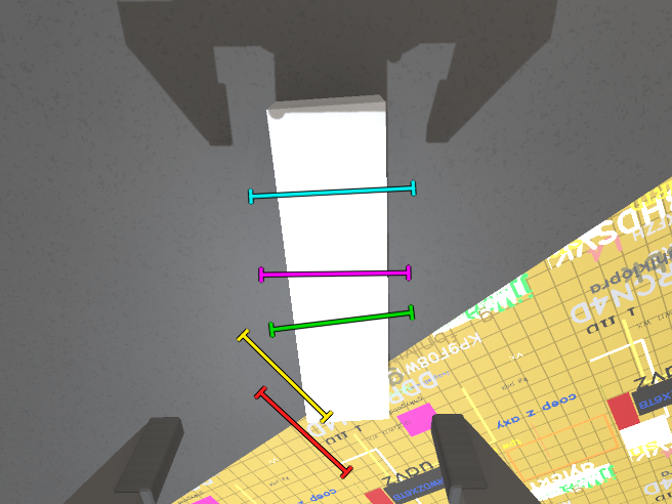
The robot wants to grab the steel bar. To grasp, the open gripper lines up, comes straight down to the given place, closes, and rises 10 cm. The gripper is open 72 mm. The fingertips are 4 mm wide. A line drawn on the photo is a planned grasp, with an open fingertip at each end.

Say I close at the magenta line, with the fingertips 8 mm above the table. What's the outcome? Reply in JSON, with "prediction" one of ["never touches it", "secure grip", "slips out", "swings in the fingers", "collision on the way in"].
{"prediction": "secure grip"}
